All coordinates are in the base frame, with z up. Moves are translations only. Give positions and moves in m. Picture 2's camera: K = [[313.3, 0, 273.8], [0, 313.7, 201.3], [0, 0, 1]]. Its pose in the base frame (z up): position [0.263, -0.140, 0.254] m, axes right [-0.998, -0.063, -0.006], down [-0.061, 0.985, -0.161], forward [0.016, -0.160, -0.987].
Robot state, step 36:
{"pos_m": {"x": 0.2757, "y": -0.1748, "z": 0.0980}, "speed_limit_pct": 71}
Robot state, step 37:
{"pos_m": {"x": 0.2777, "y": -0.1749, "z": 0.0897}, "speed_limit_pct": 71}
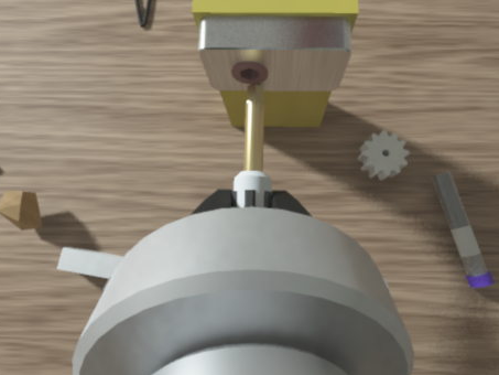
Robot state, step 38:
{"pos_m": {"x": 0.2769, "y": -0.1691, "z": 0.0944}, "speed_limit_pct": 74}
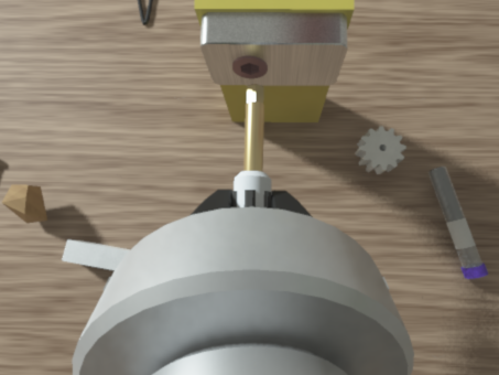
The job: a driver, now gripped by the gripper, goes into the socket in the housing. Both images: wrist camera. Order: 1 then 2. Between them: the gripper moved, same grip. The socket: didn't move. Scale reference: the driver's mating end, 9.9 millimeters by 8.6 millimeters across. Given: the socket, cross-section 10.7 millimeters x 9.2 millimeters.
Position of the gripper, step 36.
{"x": 0.2757, "y": -0.1748, "z": 0.0980}
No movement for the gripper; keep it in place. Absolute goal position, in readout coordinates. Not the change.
{"x": 0.2769, "y": -0.1691, "z": 0.0944}
